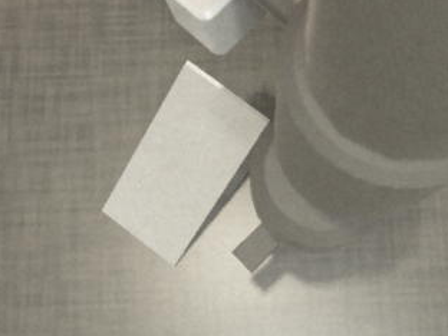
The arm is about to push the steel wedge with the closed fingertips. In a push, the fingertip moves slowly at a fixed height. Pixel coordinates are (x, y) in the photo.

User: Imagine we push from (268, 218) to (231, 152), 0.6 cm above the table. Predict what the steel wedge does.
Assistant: It slides, and turns counterclockwise by about 10° (seen from above).
